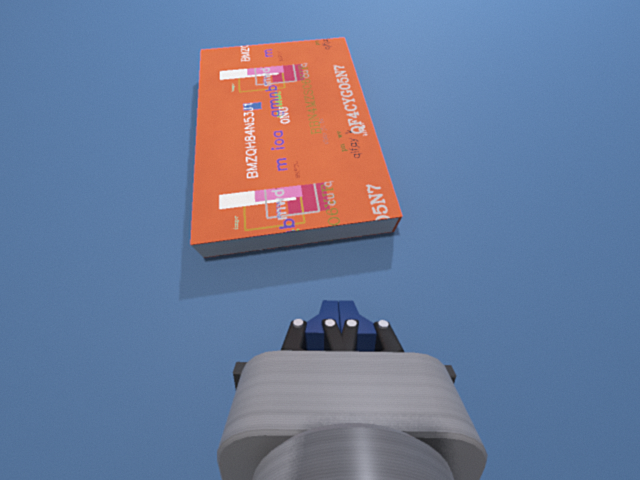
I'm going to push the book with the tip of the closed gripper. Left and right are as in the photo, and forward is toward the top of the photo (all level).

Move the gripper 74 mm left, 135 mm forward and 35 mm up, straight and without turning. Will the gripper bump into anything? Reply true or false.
true

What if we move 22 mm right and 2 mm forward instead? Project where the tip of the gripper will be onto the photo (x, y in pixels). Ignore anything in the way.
[376, 307]

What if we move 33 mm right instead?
[395, 311]

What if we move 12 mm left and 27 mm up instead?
[315, 299]
